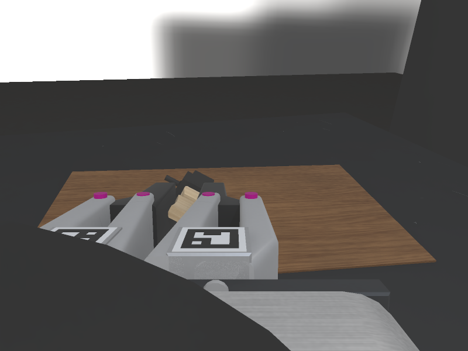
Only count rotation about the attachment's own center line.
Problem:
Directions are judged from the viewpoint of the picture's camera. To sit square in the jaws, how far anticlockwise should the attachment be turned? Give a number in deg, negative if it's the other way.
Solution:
+28
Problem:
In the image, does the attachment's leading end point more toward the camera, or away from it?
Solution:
away
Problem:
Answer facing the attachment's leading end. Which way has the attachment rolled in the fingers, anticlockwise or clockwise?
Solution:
anticlockwise
